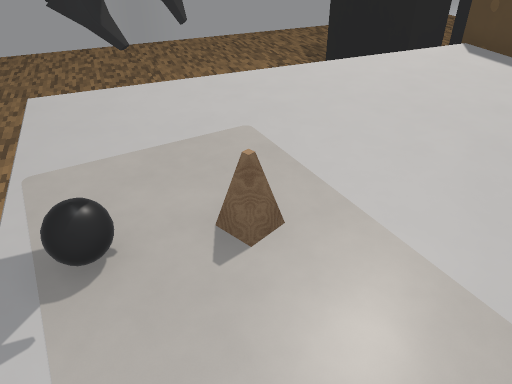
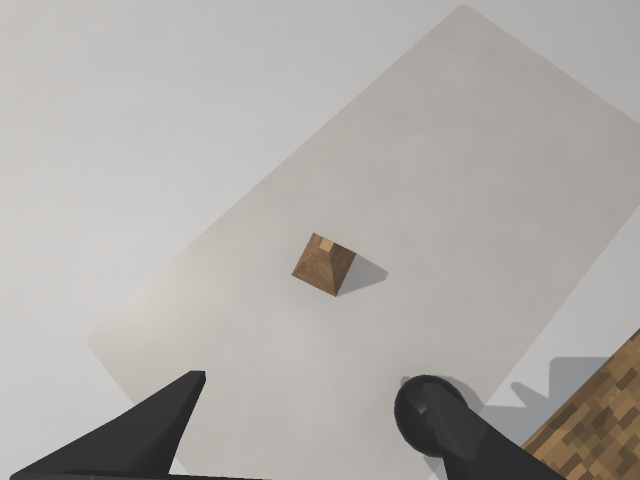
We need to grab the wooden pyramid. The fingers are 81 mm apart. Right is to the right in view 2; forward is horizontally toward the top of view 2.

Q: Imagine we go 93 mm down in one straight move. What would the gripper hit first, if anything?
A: Nothing
